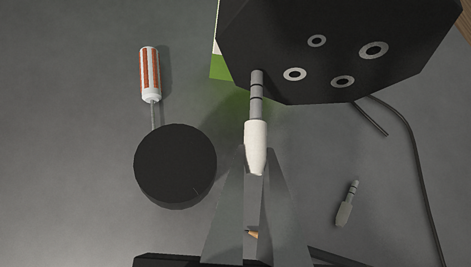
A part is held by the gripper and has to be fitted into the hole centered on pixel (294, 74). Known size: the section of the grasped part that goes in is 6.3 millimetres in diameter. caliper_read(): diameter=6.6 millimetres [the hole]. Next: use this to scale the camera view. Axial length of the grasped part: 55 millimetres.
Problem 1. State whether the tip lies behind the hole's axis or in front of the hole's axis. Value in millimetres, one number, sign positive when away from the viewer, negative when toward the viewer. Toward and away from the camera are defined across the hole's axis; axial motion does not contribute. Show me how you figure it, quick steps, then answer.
Tip at (257, 71), hole at (294, 74)
Gap along the axis ≈ 2.7 mm
Pushed straight in, it lands at (257, 67)
Its miss has a component of 7.4 px toward the viewer
Scale that way ≈ 1.07 px/mm
Offset = 7.4 / 1.07 = 6.9 mm
Answer: -6.9
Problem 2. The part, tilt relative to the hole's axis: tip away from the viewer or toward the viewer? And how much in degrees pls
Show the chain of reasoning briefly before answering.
Tip at (257, 71)
50 mm back along its center line: (254, 163)
If it were straight, that would be at (252, 162)
The difference has a component of 1.1 px away from the viewer
At about 0.59 px/mm, that's 1.1 / 0.59 = 1.9 mm
Its back end leans asin(1.9 / 50) = 2° that way, so its tip points toward the viewer
Answer: Toward, 2°
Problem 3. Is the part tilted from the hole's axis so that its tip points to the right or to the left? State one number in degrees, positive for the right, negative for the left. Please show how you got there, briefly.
Tip at (257, 71)
50 mm back along its center line: (254, 163)
If it were straight, that would be at (252, 162)
The difference has a component of 1.3 px to the right
At about 2.12 px/mm, that's 1.3 / 2.12 = 0.6 mm
Its back end leans asin(0.6 / 50) = 1° that way, so its tip points to the left
Answer: -1
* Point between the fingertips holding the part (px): (255, 147)
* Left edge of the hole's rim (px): (288, 74)
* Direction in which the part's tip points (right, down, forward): [0.05, -0.94, 0.33]
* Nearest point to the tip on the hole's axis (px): (294, 78)
